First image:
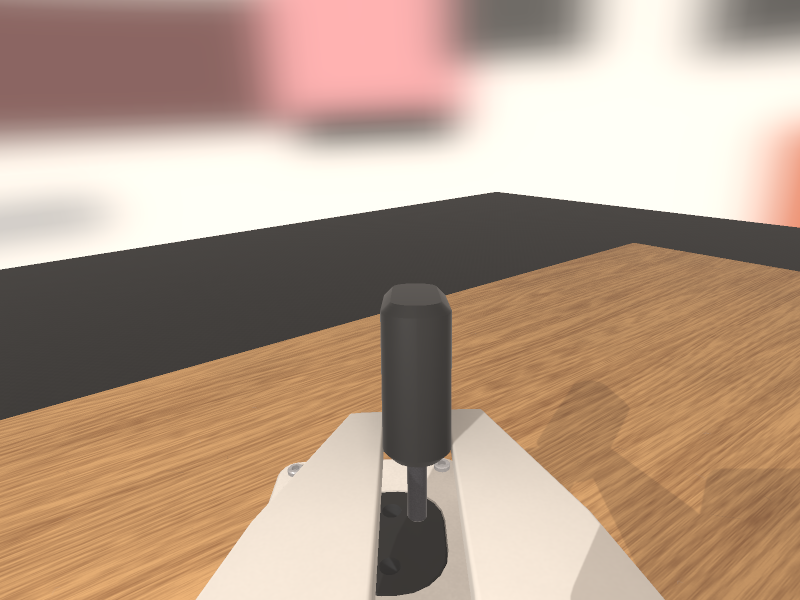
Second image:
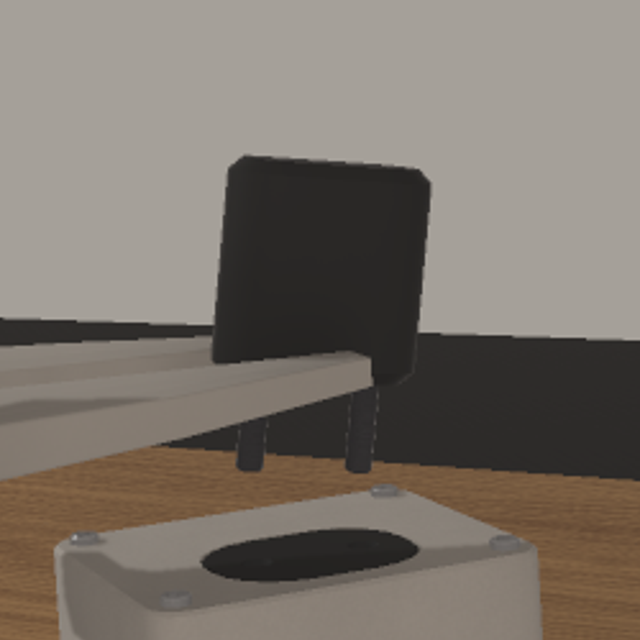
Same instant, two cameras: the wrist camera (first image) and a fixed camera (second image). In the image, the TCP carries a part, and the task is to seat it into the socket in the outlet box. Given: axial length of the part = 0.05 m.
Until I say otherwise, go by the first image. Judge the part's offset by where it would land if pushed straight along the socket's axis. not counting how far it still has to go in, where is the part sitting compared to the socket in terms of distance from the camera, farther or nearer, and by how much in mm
nearer, 3.5 mm
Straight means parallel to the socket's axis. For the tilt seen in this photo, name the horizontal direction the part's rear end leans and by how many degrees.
Right, 2.1°
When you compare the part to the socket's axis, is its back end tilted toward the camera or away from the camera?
away
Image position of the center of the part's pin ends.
(416, 494)
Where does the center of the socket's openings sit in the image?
(390, 536)
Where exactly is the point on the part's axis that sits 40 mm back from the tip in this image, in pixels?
(415, 334)
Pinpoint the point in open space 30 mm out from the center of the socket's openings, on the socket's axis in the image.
(384, 436)
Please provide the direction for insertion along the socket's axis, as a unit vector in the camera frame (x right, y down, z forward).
[0.04, 0.94, 0.33]
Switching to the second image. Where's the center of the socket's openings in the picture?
(310, 553)
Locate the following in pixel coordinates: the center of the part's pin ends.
(303, 471)
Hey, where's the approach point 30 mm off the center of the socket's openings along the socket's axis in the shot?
(298, 372)
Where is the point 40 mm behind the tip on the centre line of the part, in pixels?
(326, 222)
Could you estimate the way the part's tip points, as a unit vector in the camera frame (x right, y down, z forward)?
[-0.09, 1.00, 0.04]
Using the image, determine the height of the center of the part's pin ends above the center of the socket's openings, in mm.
15.4 mm
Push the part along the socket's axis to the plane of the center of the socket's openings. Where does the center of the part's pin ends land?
(309, 566)
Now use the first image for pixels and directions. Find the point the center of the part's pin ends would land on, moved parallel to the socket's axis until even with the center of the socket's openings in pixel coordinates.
(418, 545)
